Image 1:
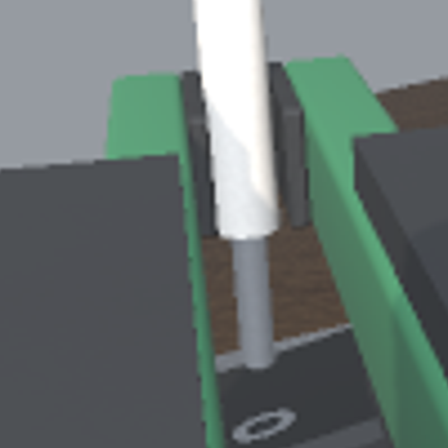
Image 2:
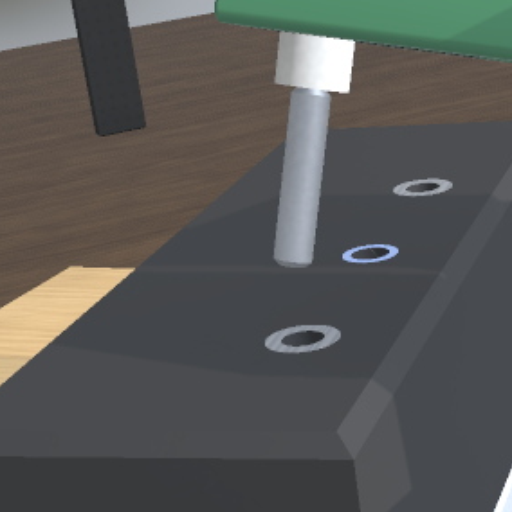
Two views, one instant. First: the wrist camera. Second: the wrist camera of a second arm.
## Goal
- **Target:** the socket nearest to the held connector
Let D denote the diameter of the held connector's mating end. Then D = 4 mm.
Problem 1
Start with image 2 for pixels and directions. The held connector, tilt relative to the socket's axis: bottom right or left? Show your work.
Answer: Bottom at (292, 265)
20 mm back along its center line: (314, 67)
If it were straight, that would be at (265, 70)
The difference has a component of 49.5 px right
At about 10.12 px/mm, that's 49.5 / 10.12 = 4.9 mm
Its top leans asin(4.9 / 20) = 14° that way, so its bottom points left
So: left

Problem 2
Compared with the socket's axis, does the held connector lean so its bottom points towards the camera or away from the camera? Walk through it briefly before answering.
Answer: If it were straight, the held connector would be seen about 73° from end-on
It's seen about 83° from end-on
Its top leans 83 - 73 = 10° away from the camera, so its bottom points towards the camera
So: towards

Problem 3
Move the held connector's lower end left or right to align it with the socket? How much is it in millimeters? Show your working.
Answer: Bottom at (292, 265), socket at (302, 338)
Gap along the axis ≈ 7.3 mm
Pushed straight in, it lands at (301, 332)
Its miss has a component of 0.5 px left
Scale that way ≈ 9.58 px/mm
Offset = 0.5 / 9.58 = 0.1 mm
So: right, 0.1 mm
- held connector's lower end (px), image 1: (259, 365)
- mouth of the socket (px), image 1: (263, 425)
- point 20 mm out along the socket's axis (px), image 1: (209, 275)
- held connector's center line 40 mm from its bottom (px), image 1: (231, 42)
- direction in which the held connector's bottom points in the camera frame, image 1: [0.09, 0.96, 0.26]
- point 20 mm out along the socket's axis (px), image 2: (276, 149)
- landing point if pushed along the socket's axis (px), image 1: (278, 418)

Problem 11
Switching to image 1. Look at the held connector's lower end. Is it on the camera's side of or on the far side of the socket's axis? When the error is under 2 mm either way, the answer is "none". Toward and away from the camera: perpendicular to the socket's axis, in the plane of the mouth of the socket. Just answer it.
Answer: none

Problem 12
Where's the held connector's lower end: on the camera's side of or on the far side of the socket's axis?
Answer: far side
